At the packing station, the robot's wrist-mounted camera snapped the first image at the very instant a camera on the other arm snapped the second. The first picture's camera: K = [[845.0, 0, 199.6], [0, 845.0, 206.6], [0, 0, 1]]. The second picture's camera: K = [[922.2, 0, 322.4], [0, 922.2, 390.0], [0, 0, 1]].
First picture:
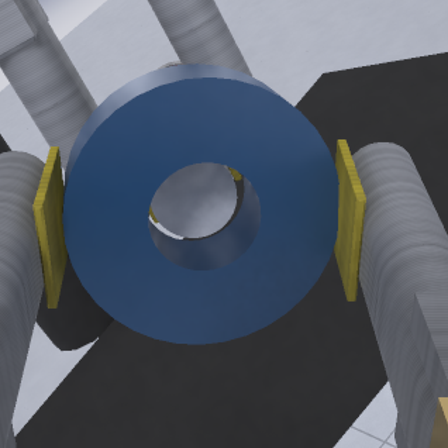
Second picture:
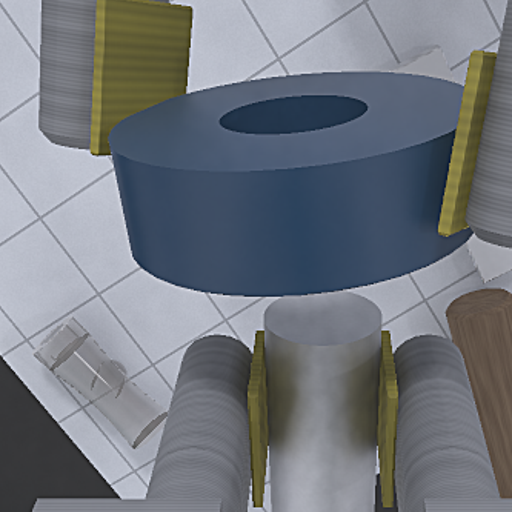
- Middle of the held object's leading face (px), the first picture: [193, 191]
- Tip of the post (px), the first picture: [193, 197]
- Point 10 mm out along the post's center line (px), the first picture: [195, 210]
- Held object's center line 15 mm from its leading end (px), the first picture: [203, 214]
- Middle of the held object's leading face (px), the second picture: [304, 223]
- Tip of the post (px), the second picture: [322, 315]
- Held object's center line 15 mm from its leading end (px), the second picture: [294, 125]
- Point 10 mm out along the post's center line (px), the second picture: [322, 262]
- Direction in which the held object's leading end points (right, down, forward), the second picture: [0.09, 0.86, 0.51]
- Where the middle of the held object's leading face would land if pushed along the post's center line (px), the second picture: [305, 335]
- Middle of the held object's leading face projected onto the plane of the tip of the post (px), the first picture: [190, 166]

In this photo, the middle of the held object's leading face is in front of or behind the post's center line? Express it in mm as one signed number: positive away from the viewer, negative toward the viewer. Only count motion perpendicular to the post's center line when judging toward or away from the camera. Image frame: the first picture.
-7.4

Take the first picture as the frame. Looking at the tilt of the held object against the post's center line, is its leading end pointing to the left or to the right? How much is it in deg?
Left, 6 degrees

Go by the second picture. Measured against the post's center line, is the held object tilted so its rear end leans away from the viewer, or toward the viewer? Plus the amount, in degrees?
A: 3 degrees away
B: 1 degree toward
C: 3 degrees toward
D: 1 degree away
A

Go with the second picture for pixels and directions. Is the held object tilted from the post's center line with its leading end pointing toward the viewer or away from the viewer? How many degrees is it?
Toward, 3 degrees
